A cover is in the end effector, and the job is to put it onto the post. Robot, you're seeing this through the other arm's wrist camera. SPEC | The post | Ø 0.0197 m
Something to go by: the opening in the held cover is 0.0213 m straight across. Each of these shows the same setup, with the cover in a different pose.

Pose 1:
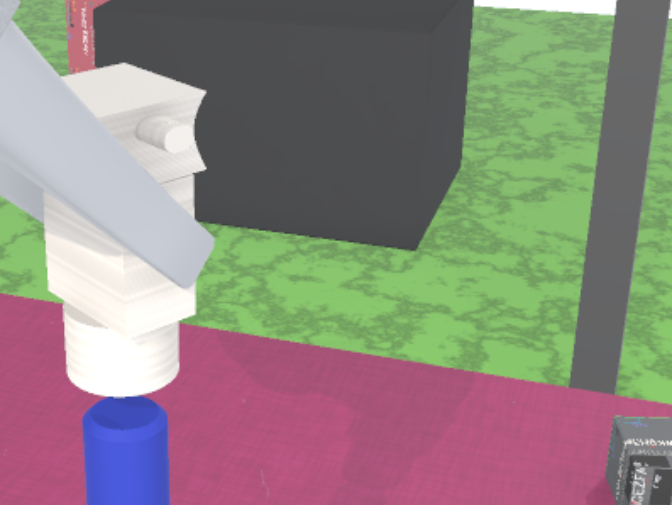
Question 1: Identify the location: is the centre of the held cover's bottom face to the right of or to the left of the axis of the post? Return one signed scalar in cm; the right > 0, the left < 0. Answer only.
0.00
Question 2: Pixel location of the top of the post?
[124, 411]

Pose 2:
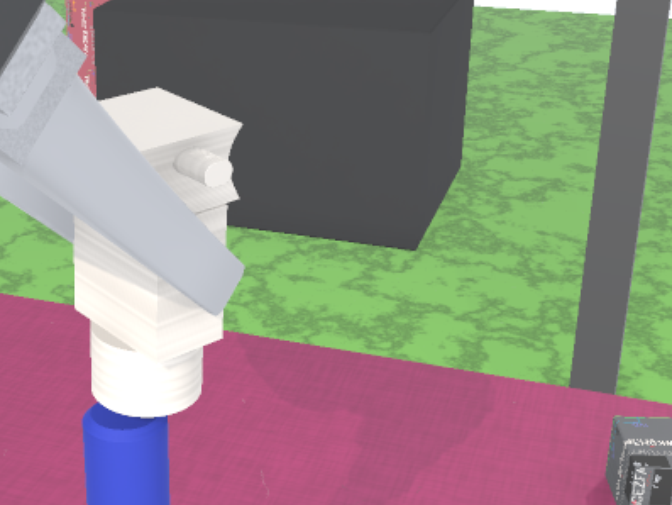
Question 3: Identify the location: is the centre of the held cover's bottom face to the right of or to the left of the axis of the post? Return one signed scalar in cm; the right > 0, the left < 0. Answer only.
+0.52
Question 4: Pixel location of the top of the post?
[124, 411]

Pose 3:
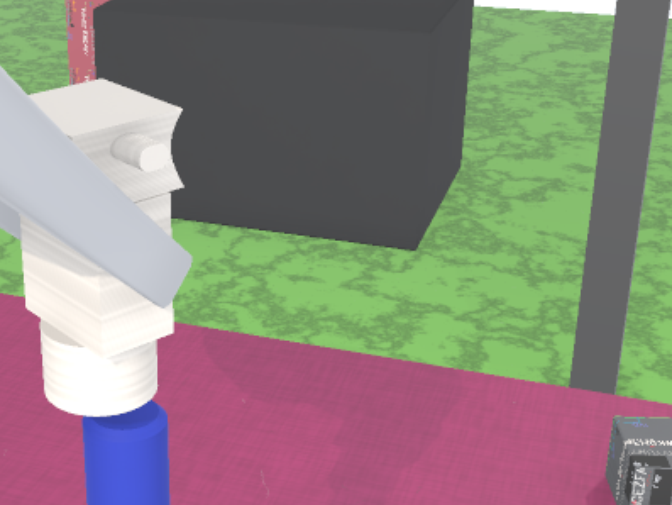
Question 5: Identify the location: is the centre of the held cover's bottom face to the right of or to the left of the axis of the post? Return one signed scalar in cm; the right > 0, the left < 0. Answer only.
-0.51
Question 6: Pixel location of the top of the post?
[124, 411]

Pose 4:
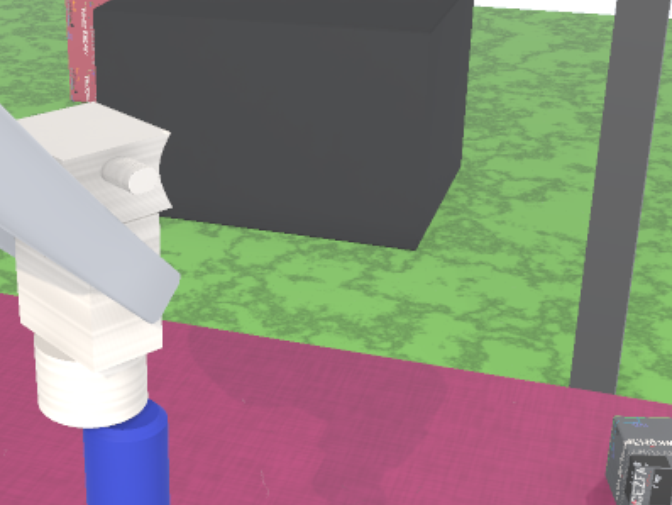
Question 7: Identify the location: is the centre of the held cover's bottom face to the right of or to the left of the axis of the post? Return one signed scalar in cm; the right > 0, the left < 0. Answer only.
-0.71
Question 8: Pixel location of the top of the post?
[124, 411]
